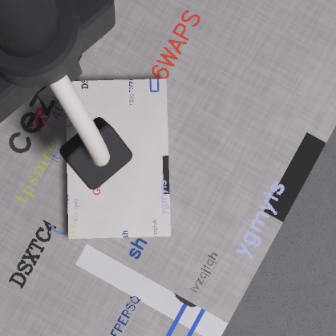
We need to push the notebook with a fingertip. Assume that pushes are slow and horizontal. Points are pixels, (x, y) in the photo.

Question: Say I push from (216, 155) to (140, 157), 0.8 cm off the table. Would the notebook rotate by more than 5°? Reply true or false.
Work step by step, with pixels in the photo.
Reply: In the photo, it goes mostly left.
The center of mass is at (117, 158).
The push's line passes through the center of mass.
Pushing left, through the center of mass, slides it with almost no turn.
Answer: false
